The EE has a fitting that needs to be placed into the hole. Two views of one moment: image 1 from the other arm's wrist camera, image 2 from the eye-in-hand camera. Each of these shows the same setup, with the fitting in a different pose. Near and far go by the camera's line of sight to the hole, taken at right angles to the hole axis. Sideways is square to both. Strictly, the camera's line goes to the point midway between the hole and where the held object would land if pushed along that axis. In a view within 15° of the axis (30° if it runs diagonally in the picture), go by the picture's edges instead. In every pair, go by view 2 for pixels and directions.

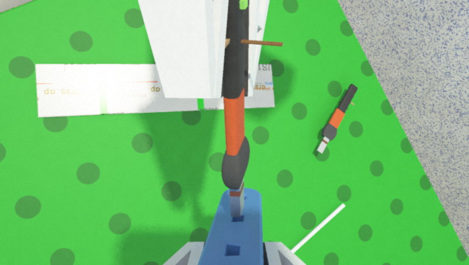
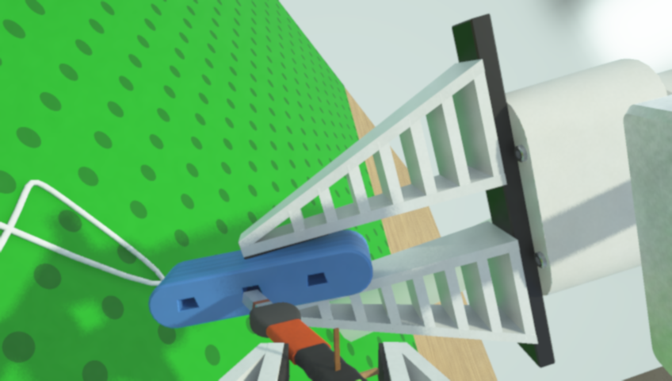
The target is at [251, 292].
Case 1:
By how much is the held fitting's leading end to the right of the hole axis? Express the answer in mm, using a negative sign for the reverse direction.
0.0
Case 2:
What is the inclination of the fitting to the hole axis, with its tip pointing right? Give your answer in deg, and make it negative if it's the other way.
-23.9
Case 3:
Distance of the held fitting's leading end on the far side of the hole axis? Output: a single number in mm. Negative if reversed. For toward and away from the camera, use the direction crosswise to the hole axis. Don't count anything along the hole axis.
0.0
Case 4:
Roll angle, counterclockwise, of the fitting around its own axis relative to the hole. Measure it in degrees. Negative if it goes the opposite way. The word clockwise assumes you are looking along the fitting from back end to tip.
-11.4
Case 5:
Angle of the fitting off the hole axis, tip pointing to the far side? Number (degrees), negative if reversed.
17.1
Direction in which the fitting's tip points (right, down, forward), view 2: [-0.48, -0.11, 0.87]

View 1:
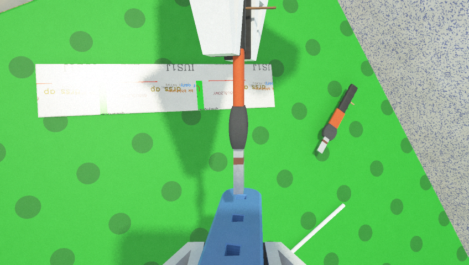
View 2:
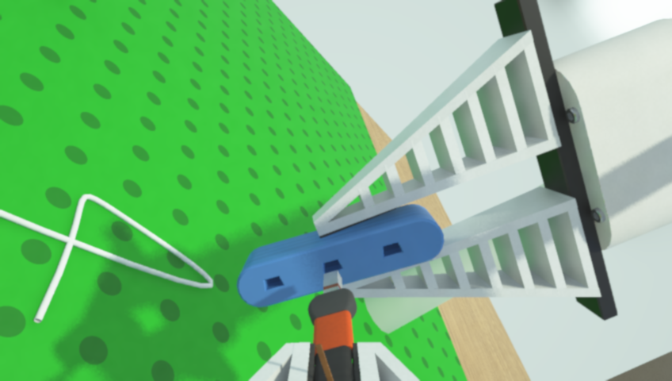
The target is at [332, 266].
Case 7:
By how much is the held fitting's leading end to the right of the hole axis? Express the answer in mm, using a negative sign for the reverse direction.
-0.1
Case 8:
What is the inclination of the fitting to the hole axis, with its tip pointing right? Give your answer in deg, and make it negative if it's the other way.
-0.5
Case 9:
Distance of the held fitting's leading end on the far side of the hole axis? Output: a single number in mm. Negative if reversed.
-0.3
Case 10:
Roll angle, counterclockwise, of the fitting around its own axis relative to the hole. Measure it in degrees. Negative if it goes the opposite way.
0.0
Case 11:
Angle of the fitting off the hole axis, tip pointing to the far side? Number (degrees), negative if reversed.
-0.4
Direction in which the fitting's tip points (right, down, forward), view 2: [-0.02, -0.23, 0.97]

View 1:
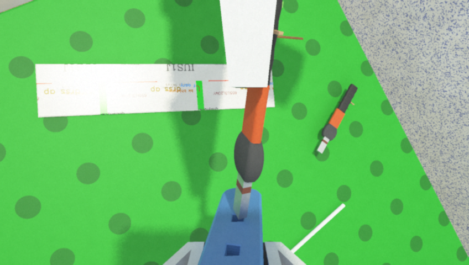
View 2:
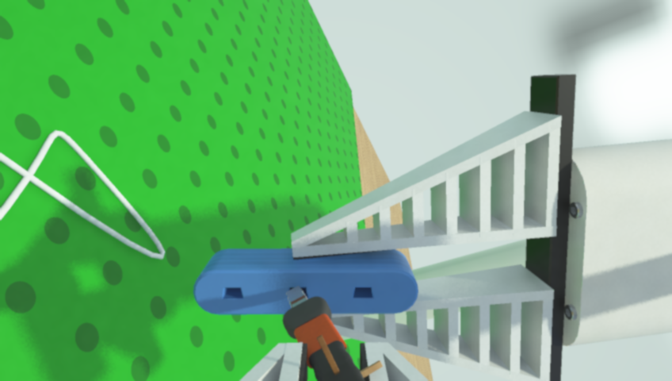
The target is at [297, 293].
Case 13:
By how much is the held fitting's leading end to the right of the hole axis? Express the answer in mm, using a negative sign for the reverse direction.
-1.1
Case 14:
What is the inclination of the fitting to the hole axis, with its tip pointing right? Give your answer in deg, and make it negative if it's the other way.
-13.0
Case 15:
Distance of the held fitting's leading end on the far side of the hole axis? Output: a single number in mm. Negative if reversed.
-0.4
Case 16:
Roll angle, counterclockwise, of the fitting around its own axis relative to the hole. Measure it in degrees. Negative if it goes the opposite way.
23.2
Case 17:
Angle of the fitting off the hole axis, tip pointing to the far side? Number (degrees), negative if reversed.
9.7
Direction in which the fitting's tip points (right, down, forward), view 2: [-0.26, -0.11, 0.96]

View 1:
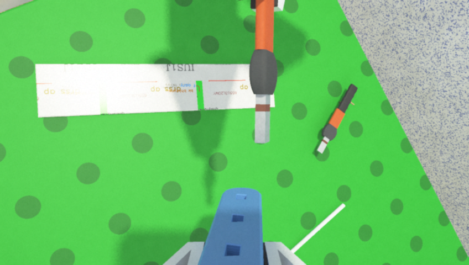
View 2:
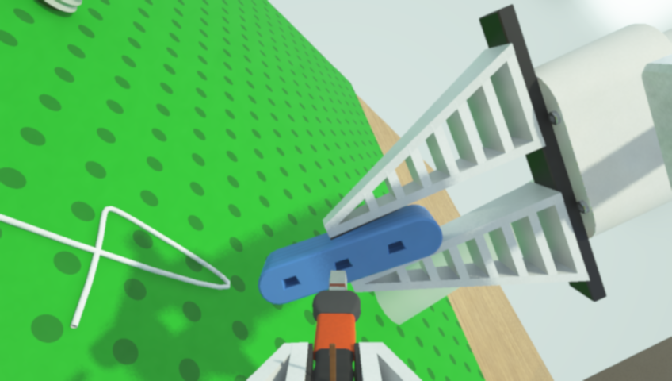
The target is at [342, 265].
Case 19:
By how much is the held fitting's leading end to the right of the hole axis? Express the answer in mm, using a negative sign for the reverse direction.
-1.6
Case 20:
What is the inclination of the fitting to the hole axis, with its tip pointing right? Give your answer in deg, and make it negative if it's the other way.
1.8
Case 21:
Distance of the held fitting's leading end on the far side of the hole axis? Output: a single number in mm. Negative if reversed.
-6.6
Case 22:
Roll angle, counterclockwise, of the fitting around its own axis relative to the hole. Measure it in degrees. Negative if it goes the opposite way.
-19.4
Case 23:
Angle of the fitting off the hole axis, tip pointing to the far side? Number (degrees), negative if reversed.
-0.5
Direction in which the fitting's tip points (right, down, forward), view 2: [0.02, -0.24, 0.97]

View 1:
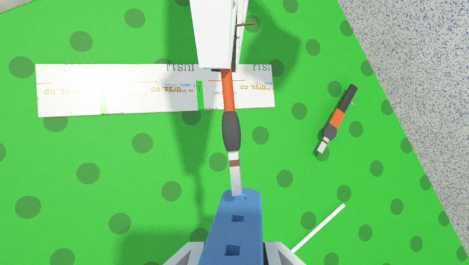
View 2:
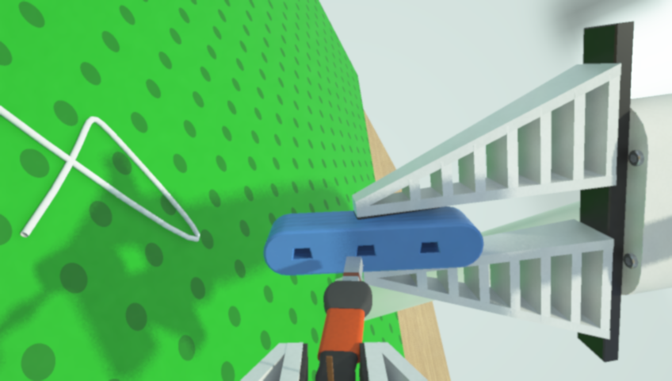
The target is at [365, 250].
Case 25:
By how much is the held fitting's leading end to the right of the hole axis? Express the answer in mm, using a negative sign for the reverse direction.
-3.8
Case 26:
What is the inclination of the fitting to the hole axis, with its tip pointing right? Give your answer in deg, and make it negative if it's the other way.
8.0
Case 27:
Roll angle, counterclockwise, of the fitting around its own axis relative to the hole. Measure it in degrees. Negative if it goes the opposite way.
0.0
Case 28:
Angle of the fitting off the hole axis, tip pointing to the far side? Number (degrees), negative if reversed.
-5.4
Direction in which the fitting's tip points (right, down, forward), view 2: [0.12, -0.36, 0.93]

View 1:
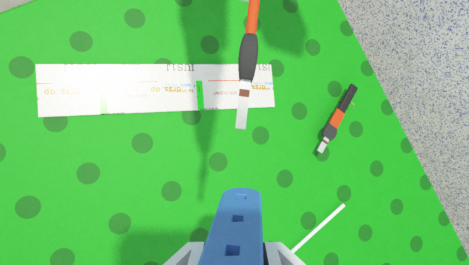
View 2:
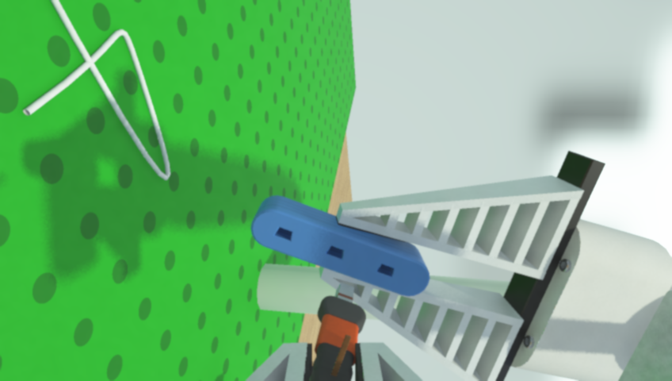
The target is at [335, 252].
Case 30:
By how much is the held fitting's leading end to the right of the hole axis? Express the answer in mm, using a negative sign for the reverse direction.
2.7
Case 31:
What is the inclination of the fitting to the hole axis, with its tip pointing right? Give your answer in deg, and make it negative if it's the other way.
4.7
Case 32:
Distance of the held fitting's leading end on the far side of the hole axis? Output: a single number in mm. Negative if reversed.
0.5
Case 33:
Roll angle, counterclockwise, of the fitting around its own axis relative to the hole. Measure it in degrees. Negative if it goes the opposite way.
2.3
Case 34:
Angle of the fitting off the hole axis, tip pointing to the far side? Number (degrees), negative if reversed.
7.8
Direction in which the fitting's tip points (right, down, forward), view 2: [0.08, -0.13, 0.99]
